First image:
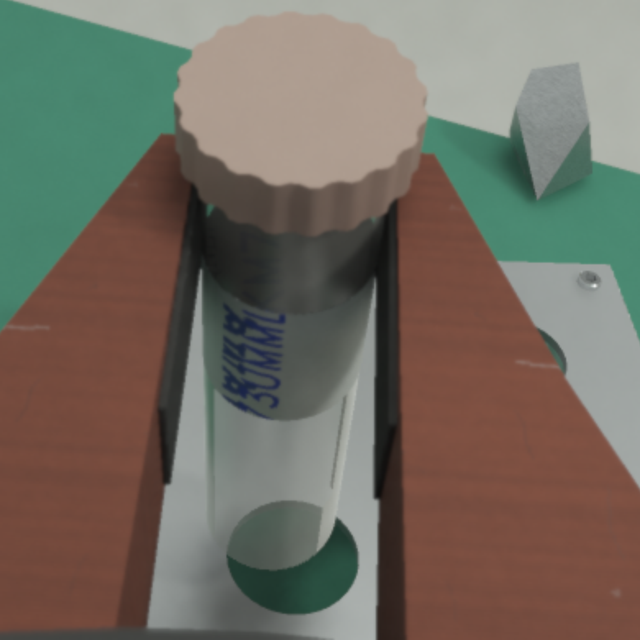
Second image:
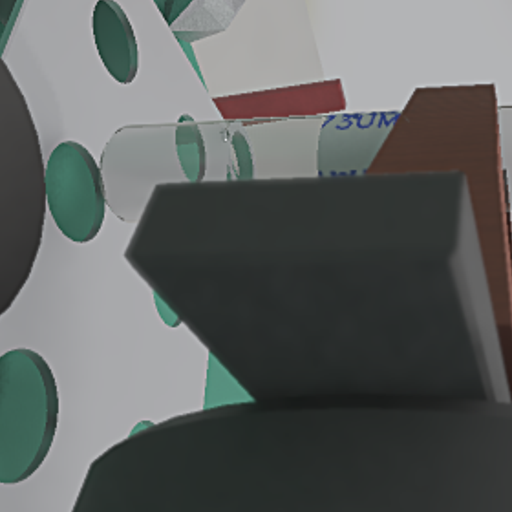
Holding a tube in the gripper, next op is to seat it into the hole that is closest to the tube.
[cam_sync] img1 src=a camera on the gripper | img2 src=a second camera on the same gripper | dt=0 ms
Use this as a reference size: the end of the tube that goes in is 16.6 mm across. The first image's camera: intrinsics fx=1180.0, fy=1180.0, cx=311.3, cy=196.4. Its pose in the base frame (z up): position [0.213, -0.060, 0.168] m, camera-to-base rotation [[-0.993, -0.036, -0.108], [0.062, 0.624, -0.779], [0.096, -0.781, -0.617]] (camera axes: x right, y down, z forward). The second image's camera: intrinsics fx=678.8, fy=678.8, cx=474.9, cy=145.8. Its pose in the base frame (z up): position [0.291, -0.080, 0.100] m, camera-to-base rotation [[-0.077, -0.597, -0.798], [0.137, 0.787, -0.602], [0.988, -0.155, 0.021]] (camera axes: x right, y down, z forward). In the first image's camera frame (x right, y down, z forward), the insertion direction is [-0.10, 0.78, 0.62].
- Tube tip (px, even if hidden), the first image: (270, 511)
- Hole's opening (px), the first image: (293, 555)
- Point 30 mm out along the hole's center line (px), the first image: (314, 405)
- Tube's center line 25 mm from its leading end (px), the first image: (278, 407)
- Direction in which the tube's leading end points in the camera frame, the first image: [-0.06, 0.66, 0.75]
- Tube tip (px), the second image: (128, 174)
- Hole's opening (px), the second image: (77, 191)
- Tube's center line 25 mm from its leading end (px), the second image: (270, 168)
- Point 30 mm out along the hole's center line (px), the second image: (248, 164)
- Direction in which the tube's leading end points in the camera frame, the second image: [-0.99, 0.04, 0.12]
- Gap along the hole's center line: 11 mm
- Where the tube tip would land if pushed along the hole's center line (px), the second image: (63, 184)
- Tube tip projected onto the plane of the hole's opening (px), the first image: (264, 561)

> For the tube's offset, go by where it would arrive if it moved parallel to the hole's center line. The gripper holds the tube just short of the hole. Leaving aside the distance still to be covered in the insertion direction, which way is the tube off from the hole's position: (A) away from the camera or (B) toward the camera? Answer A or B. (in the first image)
B

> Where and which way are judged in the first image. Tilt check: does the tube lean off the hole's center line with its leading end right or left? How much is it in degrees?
1° right

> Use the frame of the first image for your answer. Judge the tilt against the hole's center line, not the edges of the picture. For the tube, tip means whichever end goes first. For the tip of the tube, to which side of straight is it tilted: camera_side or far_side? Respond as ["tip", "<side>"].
["tip", "far_side"]

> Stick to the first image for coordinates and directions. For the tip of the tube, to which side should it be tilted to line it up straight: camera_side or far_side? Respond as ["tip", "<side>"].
["tip", "camera_side"]

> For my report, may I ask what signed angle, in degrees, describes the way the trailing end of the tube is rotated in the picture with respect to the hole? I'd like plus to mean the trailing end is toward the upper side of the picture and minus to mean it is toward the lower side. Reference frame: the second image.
-6°
